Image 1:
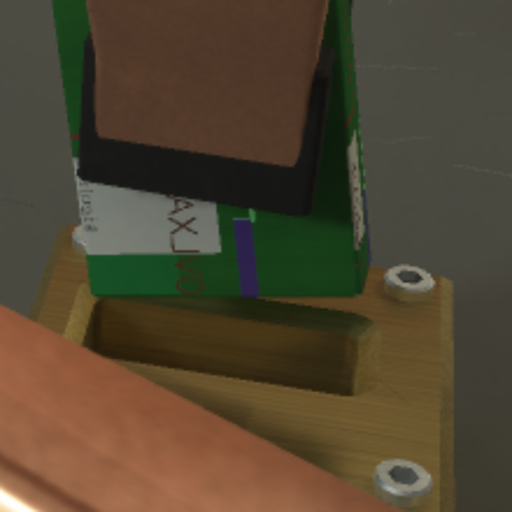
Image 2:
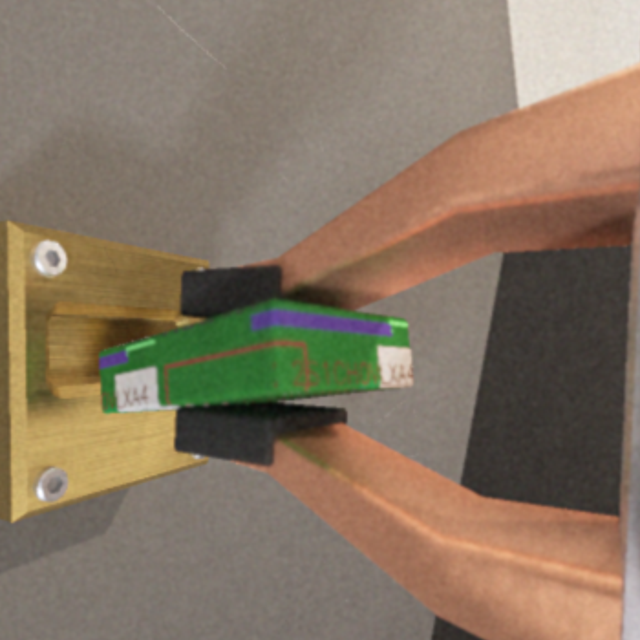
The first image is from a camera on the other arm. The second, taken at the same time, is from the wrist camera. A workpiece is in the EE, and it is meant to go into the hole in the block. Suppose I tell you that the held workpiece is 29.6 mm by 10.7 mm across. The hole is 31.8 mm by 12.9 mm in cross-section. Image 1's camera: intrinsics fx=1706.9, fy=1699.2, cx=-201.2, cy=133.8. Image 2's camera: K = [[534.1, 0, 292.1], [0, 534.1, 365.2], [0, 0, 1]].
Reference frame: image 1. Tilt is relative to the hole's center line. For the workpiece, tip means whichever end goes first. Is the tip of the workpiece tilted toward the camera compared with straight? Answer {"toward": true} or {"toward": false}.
{"toward": true}
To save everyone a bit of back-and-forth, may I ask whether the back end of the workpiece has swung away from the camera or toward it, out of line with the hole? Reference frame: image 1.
Away
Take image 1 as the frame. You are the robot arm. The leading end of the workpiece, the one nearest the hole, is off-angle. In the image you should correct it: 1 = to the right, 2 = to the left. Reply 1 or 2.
2
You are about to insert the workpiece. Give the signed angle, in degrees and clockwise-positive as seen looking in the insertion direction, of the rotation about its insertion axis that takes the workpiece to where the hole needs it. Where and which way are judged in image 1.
-3.5°
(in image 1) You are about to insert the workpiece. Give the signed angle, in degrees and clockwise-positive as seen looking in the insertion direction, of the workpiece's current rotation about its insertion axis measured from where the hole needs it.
+3.5°
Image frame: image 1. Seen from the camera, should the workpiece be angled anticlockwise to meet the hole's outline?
Yes
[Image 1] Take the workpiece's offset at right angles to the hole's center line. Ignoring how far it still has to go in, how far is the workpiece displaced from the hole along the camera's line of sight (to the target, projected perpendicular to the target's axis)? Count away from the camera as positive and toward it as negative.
-5.8 mm
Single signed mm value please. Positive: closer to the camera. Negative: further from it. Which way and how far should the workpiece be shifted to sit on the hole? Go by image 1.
-5.8
